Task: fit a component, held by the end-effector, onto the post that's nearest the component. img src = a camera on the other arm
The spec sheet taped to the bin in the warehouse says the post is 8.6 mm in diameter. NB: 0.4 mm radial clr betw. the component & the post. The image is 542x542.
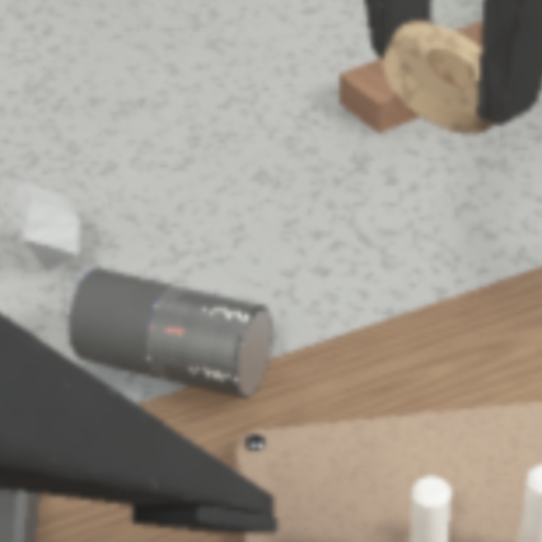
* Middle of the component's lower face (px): x=440, y=89
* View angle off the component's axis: 60.2°

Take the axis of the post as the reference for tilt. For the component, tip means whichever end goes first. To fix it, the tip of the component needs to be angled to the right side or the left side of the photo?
It needs to be angled to the right side.

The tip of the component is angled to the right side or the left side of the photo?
It is angled to the left side.
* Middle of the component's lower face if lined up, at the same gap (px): x=449, y=99
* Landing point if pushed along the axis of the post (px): x=424, y=477

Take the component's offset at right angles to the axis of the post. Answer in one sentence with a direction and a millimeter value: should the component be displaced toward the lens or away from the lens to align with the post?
It should be displaced 3.0 mm toward the lens.

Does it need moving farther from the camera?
No.
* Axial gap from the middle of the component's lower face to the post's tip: 92.8 mm
